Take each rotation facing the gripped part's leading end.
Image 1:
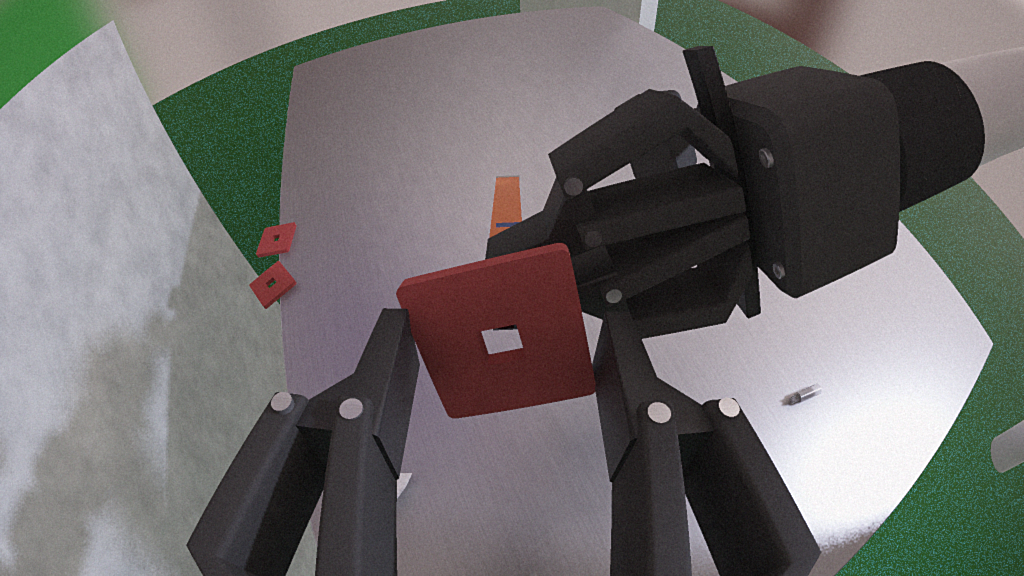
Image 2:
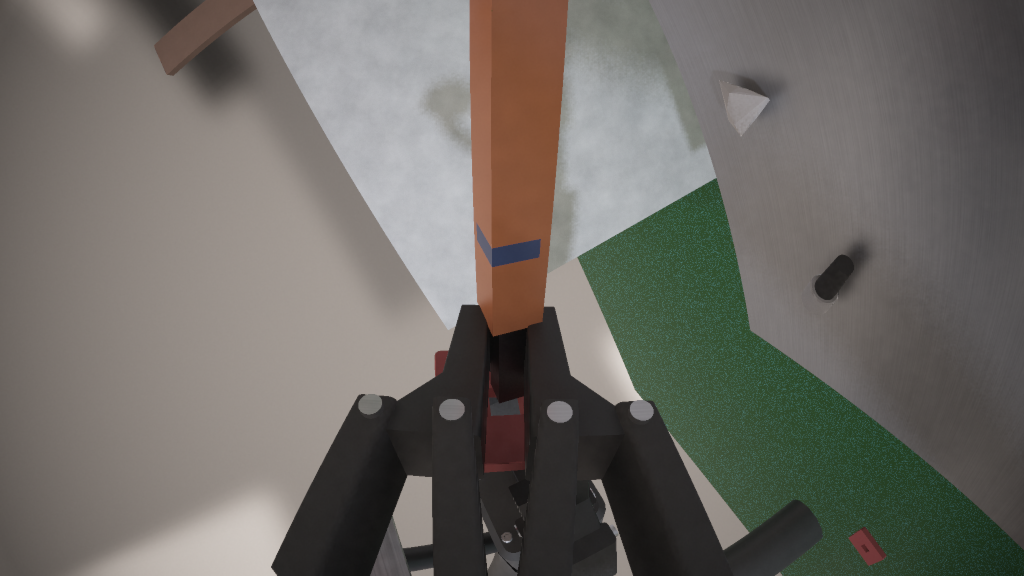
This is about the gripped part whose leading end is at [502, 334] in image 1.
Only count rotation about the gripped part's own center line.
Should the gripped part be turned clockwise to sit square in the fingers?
no
